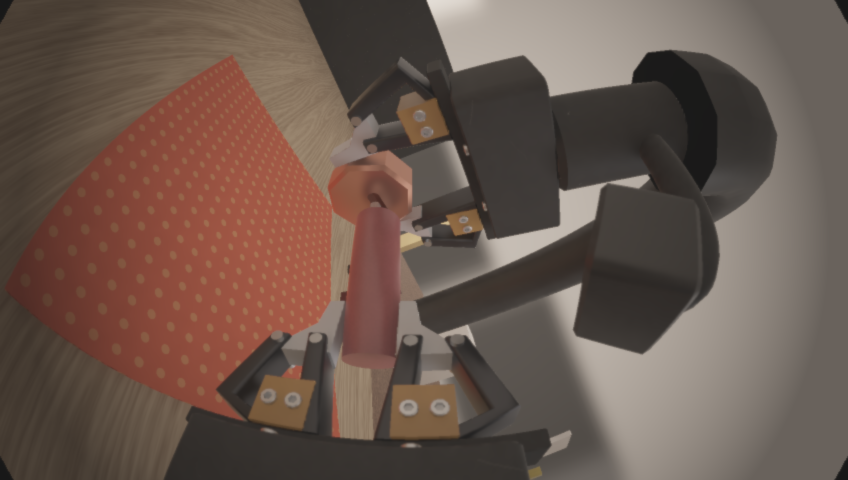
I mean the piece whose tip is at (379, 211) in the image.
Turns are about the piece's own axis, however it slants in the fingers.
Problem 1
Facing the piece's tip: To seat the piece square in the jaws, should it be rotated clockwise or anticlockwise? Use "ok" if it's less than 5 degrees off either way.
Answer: Anticlockwise
